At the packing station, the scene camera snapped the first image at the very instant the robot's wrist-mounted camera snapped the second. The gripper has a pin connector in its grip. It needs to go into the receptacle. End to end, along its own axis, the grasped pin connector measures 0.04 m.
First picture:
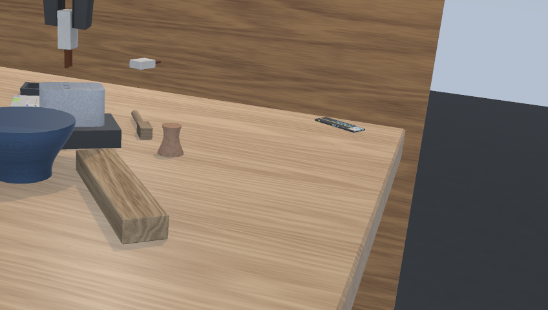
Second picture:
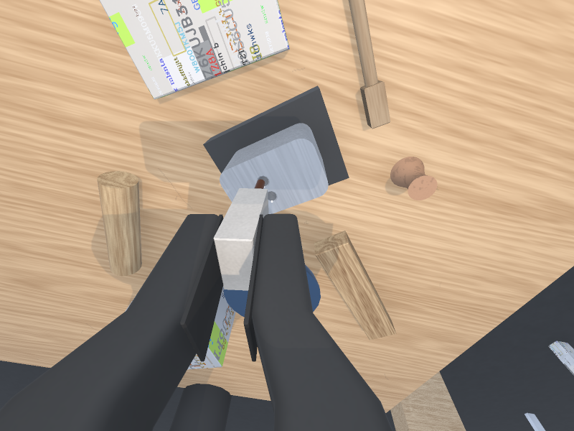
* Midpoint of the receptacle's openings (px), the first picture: [66, 86]
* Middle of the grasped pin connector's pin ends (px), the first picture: [68, 66]
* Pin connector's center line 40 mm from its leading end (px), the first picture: [67, 10]
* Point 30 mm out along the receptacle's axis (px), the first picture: [66, 44]
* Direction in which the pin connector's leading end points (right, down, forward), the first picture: [-0.07, 0.96, 0.27]
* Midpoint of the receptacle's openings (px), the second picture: [267, 189]
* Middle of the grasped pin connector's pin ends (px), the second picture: [261, 192]
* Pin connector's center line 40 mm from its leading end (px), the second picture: [237, 267]
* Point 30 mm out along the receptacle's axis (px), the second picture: [257, 230]
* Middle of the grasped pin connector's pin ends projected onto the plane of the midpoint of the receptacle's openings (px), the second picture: [265, 178]
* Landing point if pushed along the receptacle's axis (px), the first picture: [68, 85]
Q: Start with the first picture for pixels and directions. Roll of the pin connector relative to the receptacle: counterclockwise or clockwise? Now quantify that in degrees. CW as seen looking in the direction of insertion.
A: Clockwise, 24 degrees
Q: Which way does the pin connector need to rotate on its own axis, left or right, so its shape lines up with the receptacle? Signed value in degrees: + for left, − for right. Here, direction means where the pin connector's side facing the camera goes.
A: -24
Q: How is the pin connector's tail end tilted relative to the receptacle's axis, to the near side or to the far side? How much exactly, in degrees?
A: Far side, 1 degree
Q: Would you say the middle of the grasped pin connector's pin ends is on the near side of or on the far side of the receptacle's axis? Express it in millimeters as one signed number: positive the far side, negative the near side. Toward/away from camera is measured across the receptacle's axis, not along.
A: 5.3
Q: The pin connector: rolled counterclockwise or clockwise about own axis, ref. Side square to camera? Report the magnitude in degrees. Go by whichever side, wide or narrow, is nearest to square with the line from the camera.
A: Unclear from this view: somewhere between 30 degrees clockwise and 1 degree clockwise. I'd look again from closer, or from another side.
